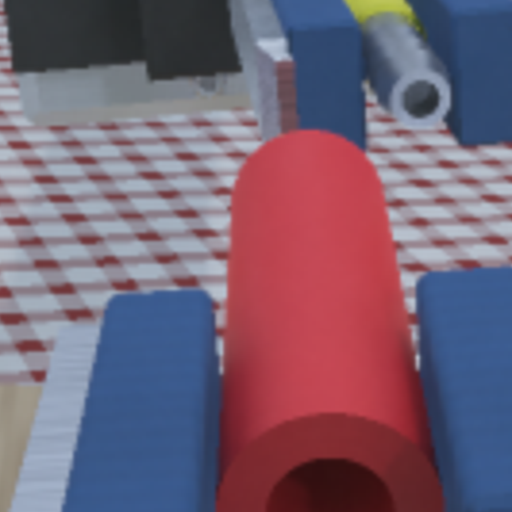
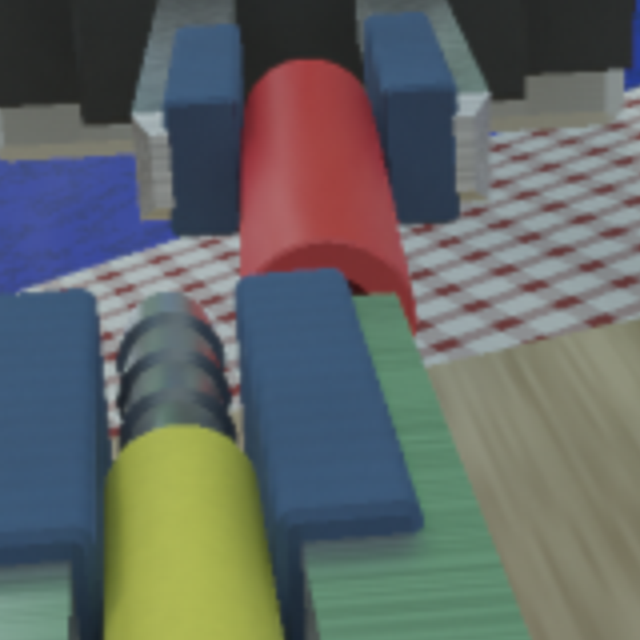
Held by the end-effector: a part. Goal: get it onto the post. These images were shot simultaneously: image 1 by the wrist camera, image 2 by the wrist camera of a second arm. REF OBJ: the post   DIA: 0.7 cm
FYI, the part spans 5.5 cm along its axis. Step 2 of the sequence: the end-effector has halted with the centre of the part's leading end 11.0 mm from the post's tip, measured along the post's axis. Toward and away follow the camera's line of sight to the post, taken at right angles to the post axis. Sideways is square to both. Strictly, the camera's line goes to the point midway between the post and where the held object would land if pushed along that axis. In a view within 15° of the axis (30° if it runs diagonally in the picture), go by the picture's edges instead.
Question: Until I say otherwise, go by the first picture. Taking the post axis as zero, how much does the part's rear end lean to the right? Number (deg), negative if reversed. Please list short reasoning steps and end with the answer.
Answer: Leading end at [307, 202]
50 mm back along its center line: [327, 476]
If it were straight, that would be at [387, 451]
The difference has a component of 65.2 px to the left
At about 16.99 px/mm, that's 65.2 / 16.99 = 3.8 mm
Its rear end leans asin(3.8 / 50) = 4° that way, so its leading end points to the right
Answer: -4
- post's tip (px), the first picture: [420, 99]
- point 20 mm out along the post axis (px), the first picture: [459, 159]
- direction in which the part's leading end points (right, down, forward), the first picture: [-0.01, -0.39, 0.92]
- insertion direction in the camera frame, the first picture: [-0.08, -0.36, 0.93]
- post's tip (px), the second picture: [168, 329]
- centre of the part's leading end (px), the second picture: [327, 323]
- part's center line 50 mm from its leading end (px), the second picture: [309, 135]
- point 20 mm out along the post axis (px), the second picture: [160, 227]
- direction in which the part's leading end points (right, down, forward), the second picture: [-0.05, 0.36, -0.93]
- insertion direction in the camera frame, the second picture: [0.03, 0.38, -0.92]
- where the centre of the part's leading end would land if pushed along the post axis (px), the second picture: [346, 386]
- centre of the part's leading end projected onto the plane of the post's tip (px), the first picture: [296, 166]

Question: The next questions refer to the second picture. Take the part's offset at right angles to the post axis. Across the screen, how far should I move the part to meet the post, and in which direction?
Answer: 10.9 mm to the left

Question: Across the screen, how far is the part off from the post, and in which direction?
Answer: 10.9 mm to the right
